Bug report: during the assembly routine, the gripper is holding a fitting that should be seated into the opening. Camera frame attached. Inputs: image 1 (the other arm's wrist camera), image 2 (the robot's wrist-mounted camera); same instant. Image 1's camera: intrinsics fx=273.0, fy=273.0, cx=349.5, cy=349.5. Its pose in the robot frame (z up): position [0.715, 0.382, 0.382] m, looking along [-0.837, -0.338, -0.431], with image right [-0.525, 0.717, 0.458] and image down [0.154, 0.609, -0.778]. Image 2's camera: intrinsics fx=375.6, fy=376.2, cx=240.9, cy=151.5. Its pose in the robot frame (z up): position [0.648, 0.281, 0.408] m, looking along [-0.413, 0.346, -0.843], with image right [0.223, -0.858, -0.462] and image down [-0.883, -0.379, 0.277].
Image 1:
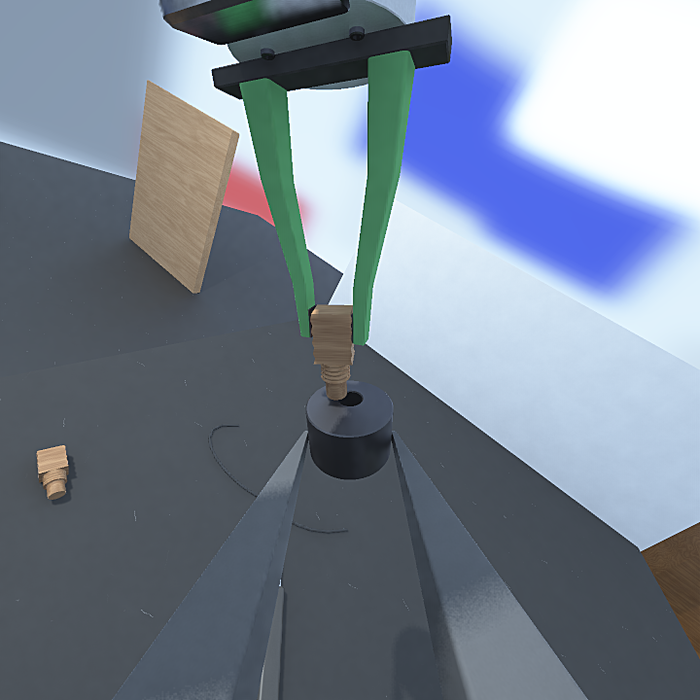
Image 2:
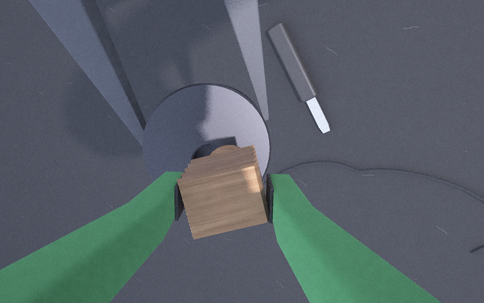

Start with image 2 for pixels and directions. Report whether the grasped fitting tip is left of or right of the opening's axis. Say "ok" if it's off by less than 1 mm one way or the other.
Right
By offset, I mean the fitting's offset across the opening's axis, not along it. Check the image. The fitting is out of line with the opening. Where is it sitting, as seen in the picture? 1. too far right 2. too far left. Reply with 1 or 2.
1
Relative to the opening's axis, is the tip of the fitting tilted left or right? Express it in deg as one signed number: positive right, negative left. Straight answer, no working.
0.0
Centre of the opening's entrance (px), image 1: (350,398)
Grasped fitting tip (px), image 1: (336,393)
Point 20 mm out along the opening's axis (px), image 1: (349,370)
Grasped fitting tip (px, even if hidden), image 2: (231,161)
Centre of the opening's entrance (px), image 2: (210,163)
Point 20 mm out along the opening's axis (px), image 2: (205,174)
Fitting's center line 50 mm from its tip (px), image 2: (224,197)
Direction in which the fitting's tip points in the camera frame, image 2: [0.01, -0.17, 0.98]
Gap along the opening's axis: 2.3 mm
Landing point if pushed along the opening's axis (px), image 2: (231,159)
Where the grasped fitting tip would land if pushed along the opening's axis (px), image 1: (336,396)
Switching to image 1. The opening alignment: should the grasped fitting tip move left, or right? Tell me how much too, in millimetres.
Right, 8.5 mm
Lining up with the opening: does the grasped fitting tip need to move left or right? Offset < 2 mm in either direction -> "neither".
Right
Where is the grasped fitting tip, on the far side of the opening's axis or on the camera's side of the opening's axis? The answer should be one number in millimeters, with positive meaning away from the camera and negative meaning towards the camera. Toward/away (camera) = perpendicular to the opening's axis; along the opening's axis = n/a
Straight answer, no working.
1.8
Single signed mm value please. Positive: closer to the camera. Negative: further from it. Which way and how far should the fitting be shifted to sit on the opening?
1.8
